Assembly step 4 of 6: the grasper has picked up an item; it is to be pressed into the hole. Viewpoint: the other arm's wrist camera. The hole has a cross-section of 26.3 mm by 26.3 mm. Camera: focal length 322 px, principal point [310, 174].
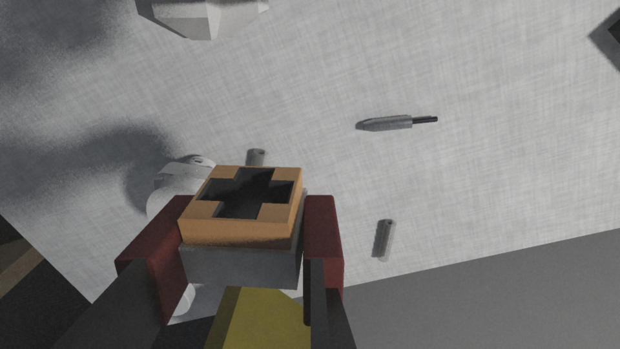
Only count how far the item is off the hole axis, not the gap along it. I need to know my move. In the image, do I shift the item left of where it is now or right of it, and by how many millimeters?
Right of it, 3 mm
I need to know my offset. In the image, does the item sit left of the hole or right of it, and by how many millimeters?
Left of it, 3 mm
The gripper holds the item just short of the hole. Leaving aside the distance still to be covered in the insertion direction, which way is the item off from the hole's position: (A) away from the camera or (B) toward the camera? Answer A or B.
B
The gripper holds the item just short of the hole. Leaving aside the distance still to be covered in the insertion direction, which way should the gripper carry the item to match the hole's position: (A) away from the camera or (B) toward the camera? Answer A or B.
A
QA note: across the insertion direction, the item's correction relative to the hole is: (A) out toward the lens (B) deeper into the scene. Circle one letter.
B
